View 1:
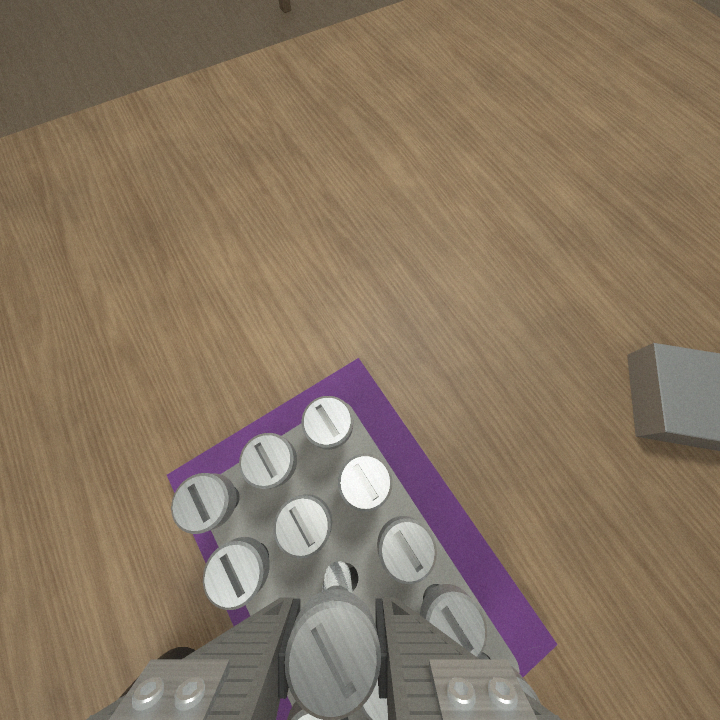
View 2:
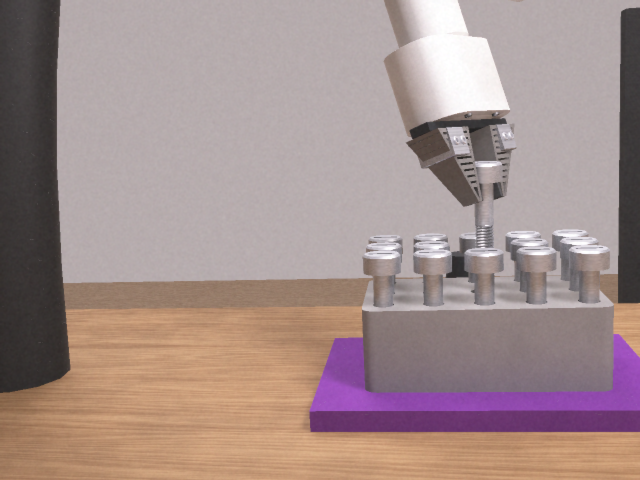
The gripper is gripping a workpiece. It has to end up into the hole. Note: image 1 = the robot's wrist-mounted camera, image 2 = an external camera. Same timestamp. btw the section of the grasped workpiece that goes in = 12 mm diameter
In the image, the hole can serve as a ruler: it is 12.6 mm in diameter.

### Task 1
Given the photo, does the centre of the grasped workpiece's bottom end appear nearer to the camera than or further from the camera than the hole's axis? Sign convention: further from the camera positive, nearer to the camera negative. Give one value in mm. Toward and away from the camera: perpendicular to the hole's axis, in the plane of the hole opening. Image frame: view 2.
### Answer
1.9
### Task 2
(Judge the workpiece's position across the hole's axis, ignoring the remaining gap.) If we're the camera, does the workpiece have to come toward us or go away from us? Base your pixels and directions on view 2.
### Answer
toward us
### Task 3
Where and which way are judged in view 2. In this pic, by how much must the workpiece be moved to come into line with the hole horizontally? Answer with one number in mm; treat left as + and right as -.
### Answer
+2.9 mm
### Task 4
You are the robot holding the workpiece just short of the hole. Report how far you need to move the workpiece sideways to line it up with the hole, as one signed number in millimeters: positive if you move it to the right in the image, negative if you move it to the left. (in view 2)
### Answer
-2.9 mm
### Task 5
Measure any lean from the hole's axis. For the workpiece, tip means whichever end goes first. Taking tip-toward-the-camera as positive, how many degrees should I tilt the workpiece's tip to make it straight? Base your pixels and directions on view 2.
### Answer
1.9 degrees
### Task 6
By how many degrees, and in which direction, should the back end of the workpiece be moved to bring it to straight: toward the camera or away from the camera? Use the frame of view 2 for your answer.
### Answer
1.9°, away from the camera
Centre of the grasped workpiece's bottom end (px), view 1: (337, 575)
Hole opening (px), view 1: (344, 578)
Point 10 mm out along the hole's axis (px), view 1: (344, 584)
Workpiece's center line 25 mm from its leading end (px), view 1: (336, 592)
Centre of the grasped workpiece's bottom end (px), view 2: (485, 286)
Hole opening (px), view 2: (480, 291)
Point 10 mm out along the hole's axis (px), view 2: (480, 275)
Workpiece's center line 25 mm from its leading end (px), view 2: (484, 247)
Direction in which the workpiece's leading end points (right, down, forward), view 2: [0.06, 0.98, 0.19]
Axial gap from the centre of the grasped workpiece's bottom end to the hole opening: 2.8 mm
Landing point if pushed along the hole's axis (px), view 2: (485, 290)
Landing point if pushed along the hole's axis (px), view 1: (338, 574)
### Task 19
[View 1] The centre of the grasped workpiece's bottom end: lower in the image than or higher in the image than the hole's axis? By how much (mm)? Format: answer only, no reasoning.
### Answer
1.7 mm higher
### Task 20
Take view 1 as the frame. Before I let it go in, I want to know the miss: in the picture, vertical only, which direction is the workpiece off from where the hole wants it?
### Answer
Up
